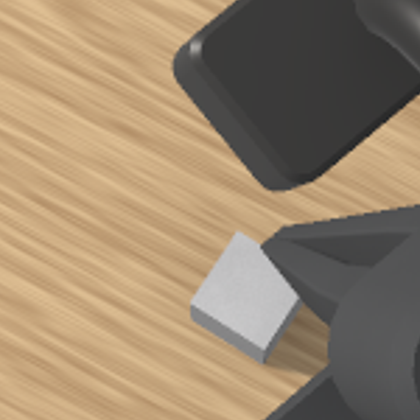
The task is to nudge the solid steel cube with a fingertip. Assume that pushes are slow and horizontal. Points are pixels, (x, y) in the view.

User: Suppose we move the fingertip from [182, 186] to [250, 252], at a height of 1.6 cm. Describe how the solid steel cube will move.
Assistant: It slides, and turns clockwise by about 40° (seen from above).
